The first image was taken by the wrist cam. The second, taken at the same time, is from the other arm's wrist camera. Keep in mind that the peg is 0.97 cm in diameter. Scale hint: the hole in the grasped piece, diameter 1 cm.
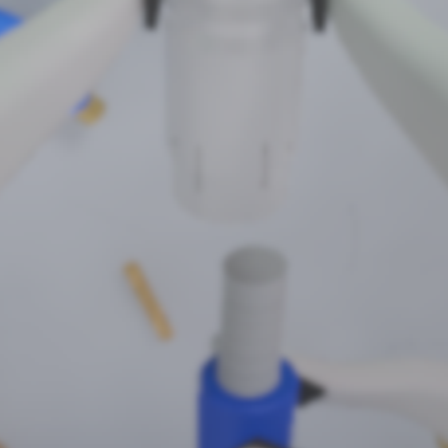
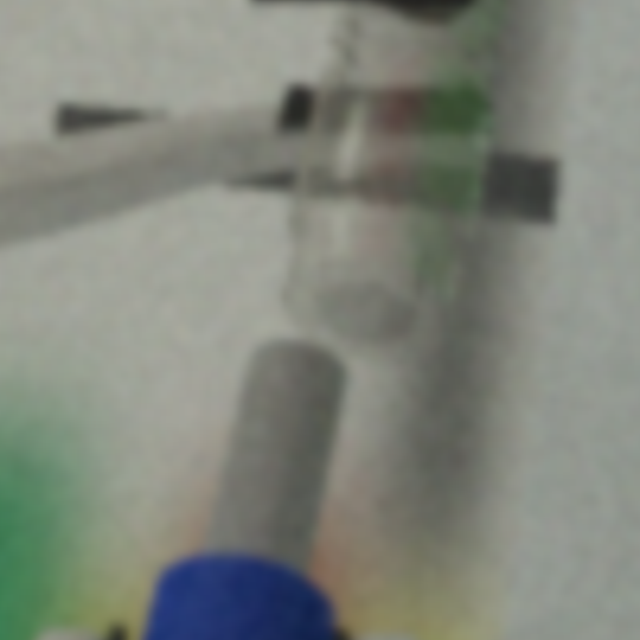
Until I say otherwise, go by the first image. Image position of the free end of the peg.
x=255, y=264

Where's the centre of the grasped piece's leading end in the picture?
x=229, y=193

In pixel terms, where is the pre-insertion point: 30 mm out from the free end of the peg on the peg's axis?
x=264, y=97

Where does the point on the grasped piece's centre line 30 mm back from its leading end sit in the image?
x=235, y=15

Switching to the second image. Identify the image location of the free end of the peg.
x=298, y=369

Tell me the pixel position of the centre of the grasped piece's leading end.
x=364, y=313

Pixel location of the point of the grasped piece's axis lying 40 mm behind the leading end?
x=415, y=41

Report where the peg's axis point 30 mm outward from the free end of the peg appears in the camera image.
x=347, y=141

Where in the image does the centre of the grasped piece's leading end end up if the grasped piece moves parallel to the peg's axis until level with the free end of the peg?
x=348, y=398

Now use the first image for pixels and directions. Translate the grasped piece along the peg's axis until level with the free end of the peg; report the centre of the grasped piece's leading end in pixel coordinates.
x=227, y=247

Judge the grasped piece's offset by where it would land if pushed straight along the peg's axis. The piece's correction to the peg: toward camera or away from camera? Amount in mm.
Toward camera, 4.3 mm.

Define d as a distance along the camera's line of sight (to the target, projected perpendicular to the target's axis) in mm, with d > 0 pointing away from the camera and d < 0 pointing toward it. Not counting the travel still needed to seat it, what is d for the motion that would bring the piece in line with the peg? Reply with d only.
-4.3
